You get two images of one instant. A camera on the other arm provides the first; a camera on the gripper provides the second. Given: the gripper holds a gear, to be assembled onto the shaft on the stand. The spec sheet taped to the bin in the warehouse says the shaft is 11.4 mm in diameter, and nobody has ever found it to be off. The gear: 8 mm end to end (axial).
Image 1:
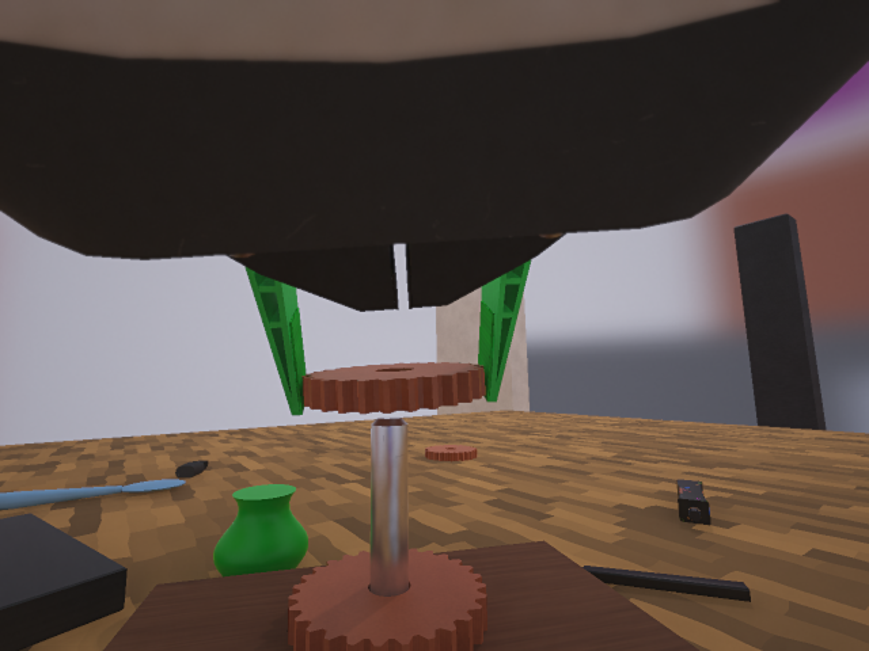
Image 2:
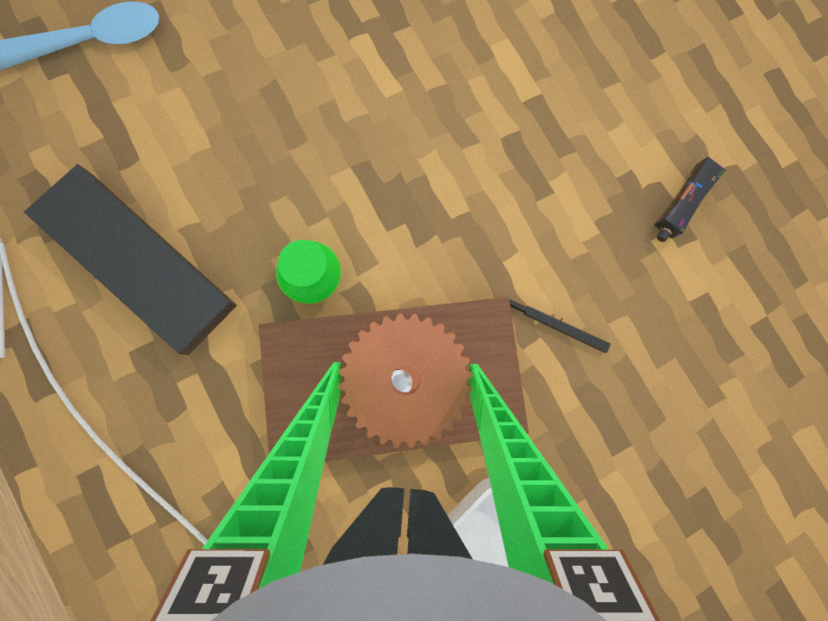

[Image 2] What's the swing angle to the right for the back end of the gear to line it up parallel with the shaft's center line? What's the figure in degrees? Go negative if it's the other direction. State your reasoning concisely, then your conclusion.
Leading end at (405,378)
10 mm back along its center line: (405,381)
If it were straight, that would be at (406,378)
The difference has a component of 1.2 px to the left
At about 2.39 px/mm, that's 1.2 / 2.39 = 0.5 mm
Its back end leans asin(0.5 / 10) = 3° that way, so its leading end points to the right
Answer: +3

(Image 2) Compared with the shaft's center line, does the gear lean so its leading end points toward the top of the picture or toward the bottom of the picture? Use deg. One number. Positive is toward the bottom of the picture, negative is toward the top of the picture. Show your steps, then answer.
Leading end at (405,378)
10 mm back along its center line: (405,381)
If it were straight, that would be at (406,378)
The difference has a component of 2.8 px toward the bottom of the picture
At about 2.43 px/mm, that's 2.8 / 2.43 = 1.2 mm
Its back end leans asin(1.2 / 10) = 7° that way, so its leading end points toward the top of the picture
Answer: -7

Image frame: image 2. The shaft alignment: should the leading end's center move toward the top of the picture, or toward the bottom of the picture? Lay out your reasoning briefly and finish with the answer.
Leading end at (405,378), shaft at (400,382)
Gap along the axis ≈ 6.5 mm
Pushed straight on, it lands at (404,377)
Its miss has a component of 4.9 px toward the top of the picture
Scale that way ≈ 2.24 px/mm
Offset = 4.9 / 2.24 = 2.2 mm
Answer: down

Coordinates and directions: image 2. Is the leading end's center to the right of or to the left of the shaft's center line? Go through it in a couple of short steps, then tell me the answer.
Leading end at (405,378), shaft at (400,382)
Gap along the axis ≈ 6.5 mm
Pushed straight on, it lands at (404,377)
Its miss has a component of 4.6 px to the right
Scale that way ≈ 2.21 px/mm
Offset = 4.6 / 2.21 = 2.1 mm
Answer: right
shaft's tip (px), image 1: (389,417)
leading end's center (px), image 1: (395,396)
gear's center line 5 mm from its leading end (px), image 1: (395,380)
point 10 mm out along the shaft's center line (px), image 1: (389,385)
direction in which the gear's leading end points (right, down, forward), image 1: [0.05, 1.00, -0.02]
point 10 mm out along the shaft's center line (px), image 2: (401,383)
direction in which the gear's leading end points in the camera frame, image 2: [-0.03, 0.01, 1.00]
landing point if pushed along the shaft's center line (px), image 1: (395,417)

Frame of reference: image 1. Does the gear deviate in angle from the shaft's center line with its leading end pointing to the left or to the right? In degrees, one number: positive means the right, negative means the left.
+3

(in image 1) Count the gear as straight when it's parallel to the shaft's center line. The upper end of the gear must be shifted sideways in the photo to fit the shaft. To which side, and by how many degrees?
Right, 3°

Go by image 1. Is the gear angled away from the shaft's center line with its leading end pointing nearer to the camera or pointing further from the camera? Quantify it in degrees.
further, 7°

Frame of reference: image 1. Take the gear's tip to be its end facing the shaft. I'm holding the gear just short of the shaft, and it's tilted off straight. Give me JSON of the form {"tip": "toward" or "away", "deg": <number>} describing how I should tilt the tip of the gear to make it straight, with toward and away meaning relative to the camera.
{"tip": "toward", "deg": 7}
